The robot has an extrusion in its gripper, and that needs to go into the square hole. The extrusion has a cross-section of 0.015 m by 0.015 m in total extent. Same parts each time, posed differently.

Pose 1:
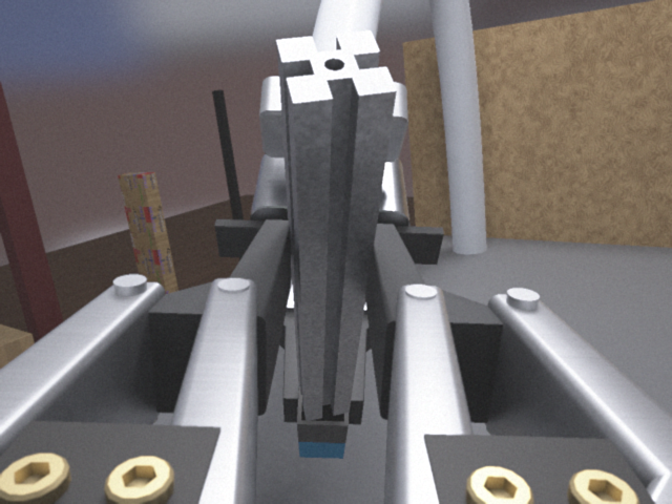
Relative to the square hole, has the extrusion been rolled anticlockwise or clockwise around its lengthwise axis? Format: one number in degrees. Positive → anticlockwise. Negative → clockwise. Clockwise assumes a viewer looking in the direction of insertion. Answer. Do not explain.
+14
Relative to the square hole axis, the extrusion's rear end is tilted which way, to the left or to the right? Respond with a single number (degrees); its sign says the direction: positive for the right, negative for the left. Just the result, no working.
0
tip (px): (323, 395)

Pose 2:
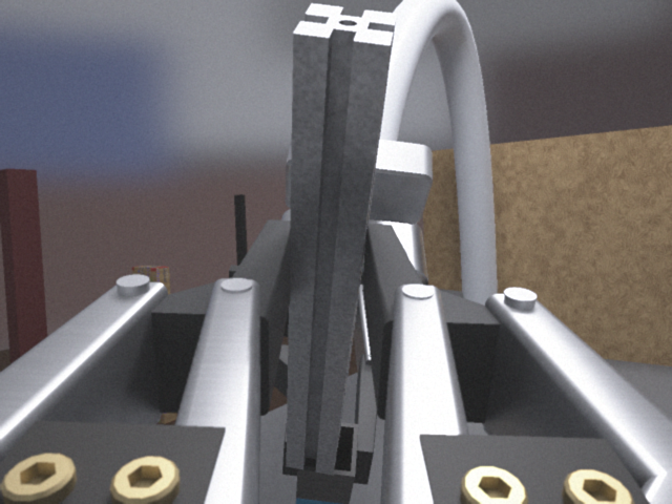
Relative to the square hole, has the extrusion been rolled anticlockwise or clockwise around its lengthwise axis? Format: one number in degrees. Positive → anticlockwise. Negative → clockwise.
-4
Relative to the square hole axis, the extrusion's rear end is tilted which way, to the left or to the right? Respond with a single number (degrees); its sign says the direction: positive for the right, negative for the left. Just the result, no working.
0
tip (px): (313, 449)

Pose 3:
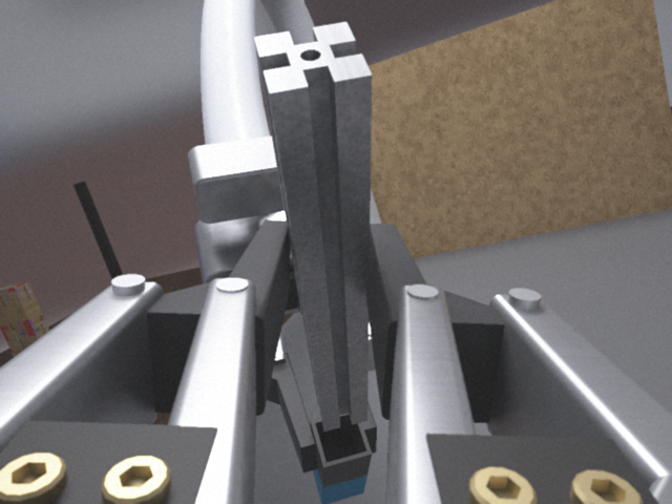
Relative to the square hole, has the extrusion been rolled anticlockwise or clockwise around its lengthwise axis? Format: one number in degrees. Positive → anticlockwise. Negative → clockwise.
-3
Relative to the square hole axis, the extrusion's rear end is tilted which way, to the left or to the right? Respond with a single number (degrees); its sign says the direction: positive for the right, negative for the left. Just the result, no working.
-4
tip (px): (340, 405)

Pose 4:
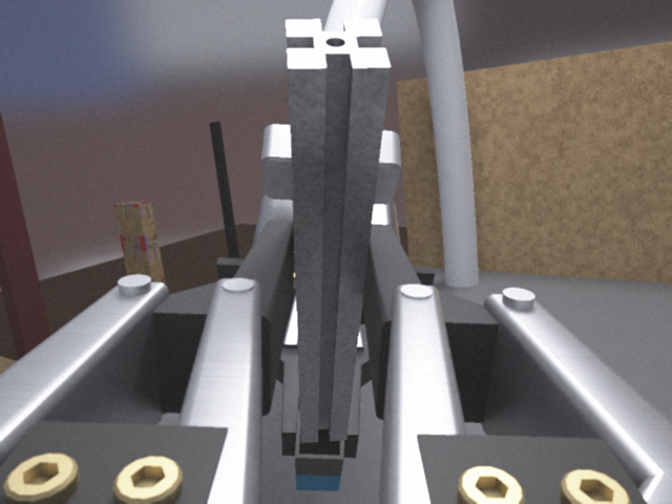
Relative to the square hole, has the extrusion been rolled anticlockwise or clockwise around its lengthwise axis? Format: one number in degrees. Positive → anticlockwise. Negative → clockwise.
+6
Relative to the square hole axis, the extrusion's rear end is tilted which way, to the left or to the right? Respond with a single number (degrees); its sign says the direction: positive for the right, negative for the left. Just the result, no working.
-1
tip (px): (322, 419)

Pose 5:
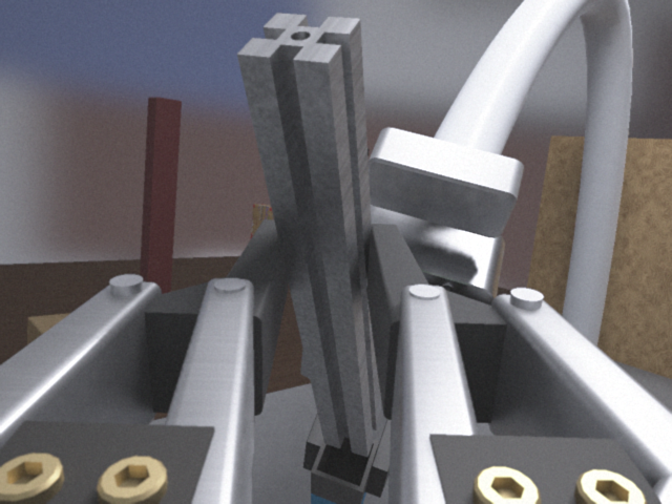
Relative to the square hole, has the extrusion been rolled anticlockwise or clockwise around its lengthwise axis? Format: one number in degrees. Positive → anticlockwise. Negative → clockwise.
0
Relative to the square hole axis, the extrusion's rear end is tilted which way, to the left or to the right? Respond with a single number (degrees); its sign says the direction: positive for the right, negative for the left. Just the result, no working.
-7
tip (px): (353, 429)

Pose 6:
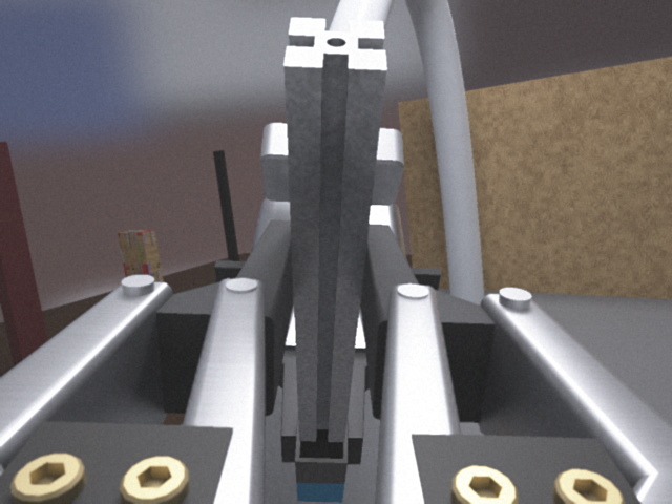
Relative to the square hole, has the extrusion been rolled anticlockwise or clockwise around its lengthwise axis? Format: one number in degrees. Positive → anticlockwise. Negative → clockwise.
0
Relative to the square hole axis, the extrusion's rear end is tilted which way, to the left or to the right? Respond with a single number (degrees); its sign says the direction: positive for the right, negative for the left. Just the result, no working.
0
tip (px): (322, 419)
